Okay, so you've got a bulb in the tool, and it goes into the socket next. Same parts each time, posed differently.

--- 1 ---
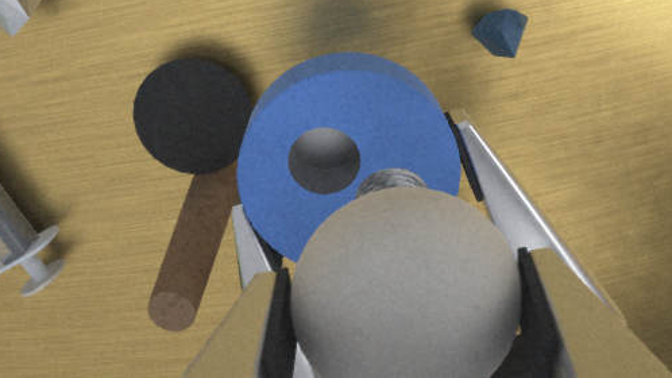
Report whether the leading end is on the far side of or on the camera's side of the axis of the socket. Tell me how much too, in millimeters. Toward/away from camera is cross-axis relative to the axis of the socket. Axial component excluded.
0.5 mm to the camera's side
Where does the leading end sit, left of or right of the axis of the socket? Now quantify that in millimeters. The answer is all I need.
15.0 mm right
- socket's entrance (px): (324, 161)
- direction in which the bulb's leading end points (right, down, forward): [0.05, -0.19, 0.98]

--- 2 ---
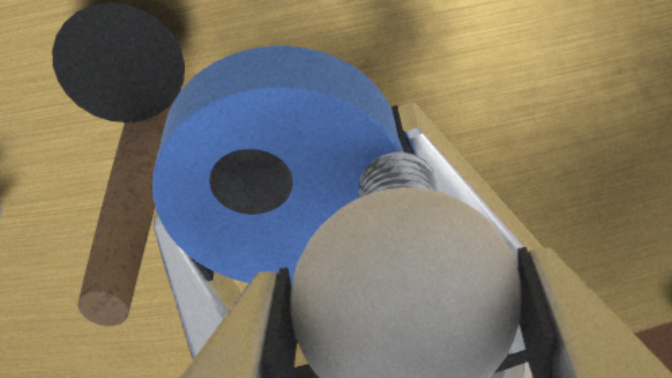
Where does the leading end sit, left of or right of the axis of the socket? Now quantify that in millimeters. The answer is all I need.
31.5 mm right
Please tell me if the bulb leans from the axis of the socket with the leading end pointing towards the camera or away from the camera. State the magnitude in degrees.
8° away
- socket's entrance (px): (251, 182)
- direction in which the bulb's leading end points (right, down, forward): [0.07, -0.30, 0.95]

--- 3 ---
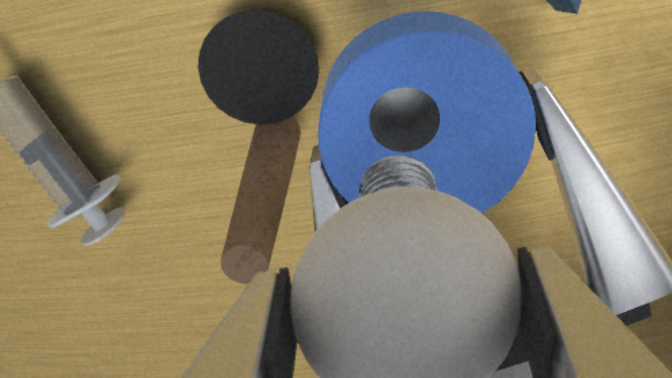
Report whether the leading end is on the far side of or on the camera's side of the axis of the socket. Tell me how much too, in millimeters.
0.3 mm to the far side
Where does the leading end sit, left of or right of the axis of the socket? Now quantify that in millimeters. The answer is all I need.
3.2 mm left
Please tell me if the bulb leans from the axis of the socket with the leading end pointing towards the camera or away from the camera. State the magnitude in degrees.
0°
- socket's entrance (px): (404, 120)
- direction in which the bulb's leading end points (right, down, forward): [0.07, -0.27, 0.96]

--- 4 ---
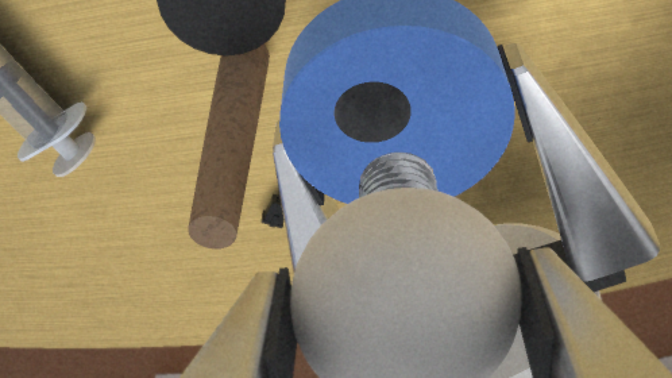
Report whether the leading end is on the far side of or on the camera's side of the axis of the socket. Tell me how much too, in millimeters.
2.0 mm to the far side
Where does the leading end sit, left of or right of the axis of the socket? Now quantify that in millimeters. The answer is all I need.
4.5 mm right
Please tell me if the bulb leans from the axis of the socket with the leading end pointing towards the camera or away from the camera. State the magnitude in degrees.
13° away
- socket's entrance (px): (372, 113)
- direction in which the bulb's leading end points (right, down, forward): [0.07, -0.30, 0.95]

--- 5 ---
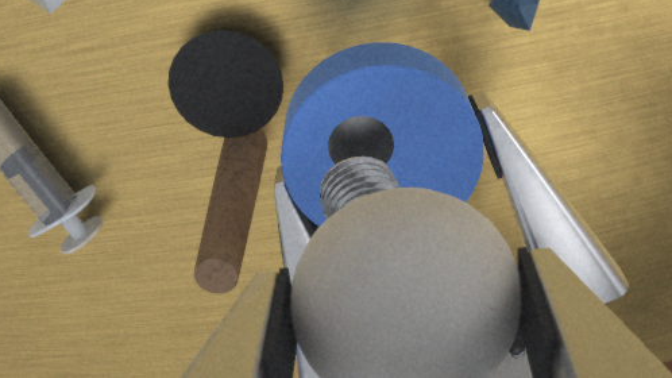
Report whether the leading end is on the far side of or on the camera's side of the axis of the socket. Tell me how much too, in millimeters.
13.3 mm to the camera's side
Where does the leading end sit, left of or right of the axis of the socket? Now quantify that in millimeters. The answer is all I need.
1.8 mm left
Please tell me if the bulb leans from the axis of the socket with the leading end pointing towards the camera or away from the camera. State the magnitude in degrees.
0°
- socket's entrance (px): (361, 146)
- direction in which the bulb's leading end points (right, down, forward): [-0.15, -0.27, 0.95]

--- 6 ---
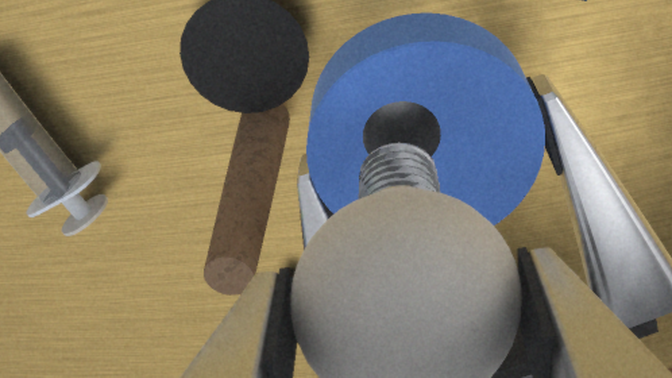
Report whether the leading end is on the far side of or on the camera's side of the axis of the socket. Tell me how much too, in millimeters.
0.6 mm to the camera's side
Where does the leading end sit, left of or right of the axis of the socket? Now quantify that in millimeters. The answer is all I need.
1.7 mm left
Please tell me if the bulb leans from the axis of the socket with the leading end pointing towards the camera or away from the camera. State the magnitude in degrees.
1° towards
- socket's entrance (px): (401, 136)
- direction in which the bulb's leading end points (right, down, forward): [0.07, -0.36, 0.93]
